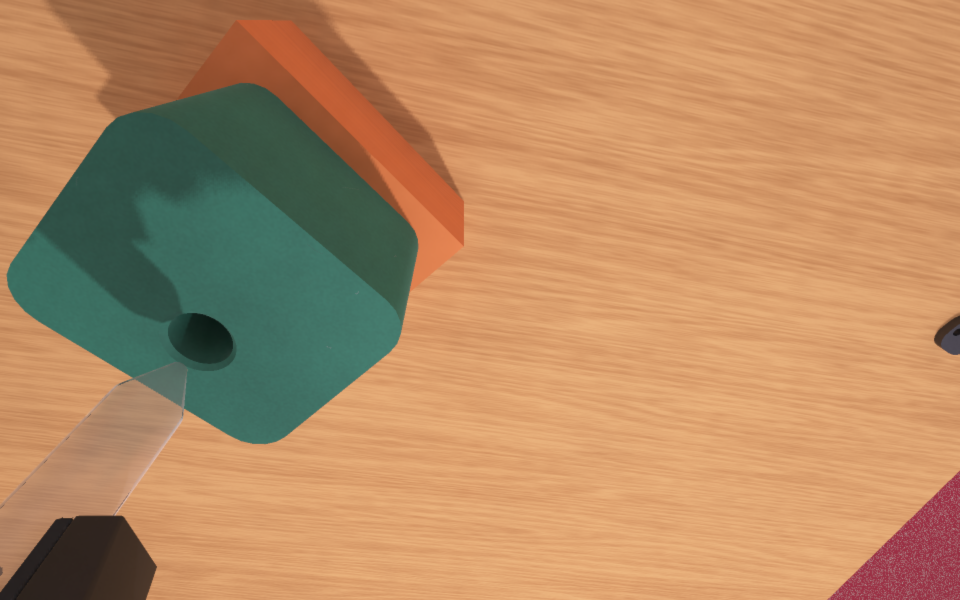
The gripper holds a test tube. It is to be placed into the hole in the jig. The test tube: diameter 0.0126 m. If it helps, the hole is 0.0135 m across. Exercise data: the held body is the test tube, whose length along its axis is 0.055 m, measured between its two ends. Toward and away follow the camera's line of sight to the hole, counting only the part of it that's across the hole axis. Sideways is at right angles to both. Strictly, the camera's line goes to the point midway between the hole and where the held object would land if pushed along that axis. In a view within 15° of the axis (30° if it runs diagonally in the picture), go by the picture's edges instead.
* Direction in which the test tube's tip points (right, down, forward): [-0.03, -0.50, 0.86]
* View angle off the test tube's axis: 47°
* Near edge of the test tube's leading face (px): [182, 363]
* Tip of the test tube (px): [179, 368]
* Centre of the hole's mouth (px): [198, 342]
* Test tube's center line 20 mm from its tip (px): [115, 444]
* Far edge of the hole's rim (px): [183, 360]
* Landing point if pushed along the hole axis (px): [199, 342]
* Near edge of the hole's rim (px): [214, 323]
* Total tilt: 0°
